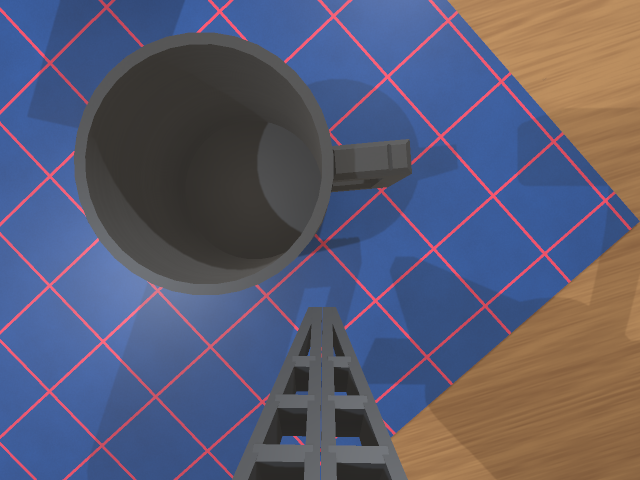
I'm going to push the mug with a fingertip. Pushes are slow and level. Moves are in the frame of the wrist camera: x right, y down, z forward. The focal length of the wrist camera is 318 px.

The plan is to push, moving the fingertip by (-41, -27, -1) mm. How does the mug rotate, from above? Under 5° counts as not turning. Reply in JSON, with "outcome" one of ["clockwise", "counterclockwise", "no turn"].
{"outcome": "clockwise"}
